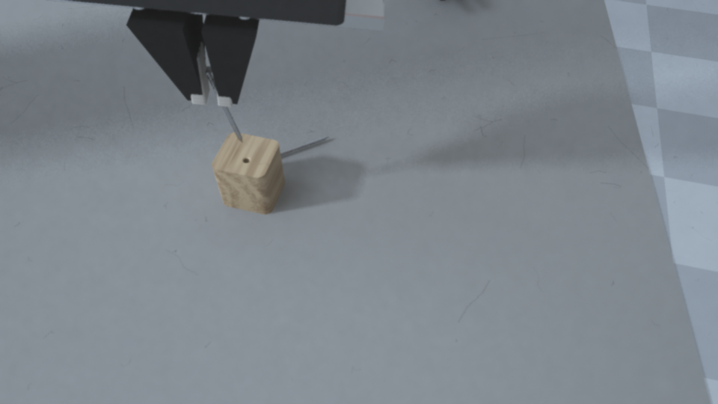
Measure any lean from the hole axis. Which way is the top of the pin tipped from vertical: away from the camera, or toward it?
away
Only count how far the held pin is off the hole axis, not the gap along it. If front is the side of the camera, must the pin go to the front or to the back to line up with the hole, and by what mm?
To the front, 2 mm.
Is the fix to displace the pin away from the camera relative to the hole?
No
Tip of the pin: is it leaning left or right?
Right.
